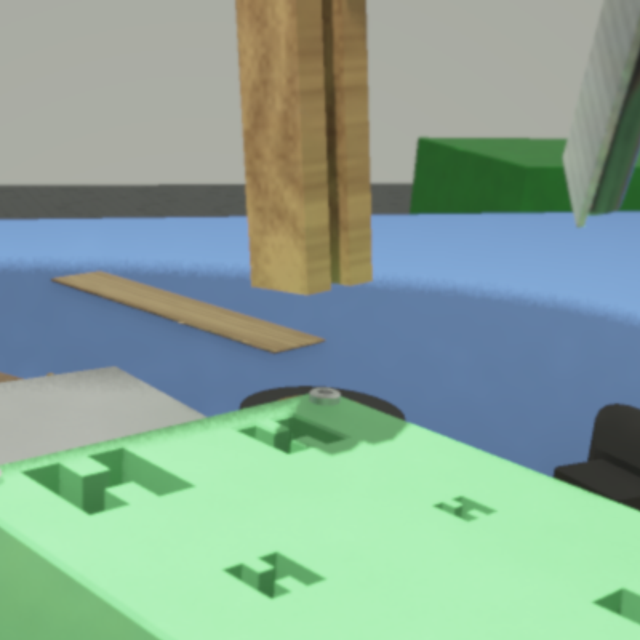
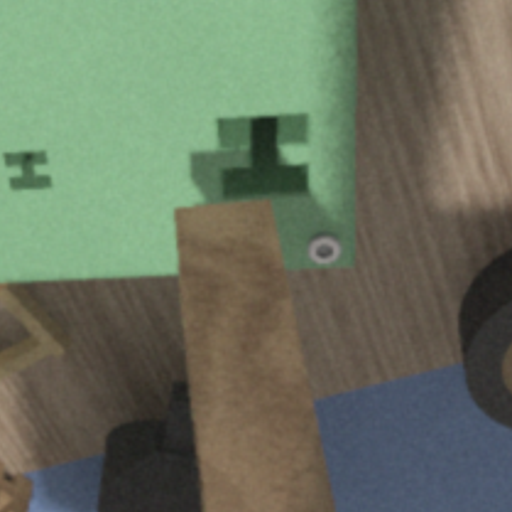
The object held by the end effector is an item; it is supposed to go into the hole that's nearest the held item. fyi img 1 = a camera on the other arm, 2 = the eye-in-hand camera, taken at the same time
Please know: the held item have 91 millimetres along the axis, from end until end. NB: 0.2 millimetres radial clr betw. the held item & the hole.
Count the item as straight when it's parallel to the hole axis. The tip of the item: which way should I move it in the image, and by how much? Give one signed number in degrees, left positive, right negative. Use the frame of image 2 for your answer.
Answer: -6°

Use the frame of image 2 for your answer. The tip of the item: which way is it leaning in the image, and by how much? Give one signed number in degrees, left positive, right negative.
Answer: 6°

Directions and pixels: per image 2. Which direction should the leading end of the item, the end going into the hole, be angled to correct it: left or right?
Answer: right

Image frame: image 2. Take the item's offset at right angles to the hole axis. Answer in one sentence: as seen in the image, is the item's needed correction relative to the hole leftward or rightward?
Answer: Its needed correction is rightward.

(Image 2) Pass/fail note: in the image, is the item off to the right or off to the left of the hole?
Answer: Off to the left

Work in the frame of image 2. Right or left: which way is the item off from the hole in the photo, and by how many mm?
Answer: Left, 6 mm

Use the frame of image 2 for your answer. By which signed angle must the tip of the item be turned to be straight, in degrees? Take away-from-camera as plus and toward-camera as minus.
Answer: -3°

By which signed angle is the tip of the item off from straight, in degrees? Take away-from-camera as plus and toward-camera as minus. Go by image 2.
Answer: +3°

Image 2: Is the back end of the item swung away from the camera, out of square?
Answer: No

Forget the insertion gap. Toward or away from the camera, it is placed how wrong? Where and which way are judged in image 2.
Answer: Too much toward the camera

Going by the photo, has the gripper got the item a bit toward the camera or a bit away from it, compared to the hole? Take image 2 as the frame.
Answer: A bit toward the camera, 3 mm.

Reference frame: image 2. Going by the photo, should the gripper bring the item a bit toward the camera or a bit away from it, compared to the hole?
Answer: A bit away from the camera, 3 mm.
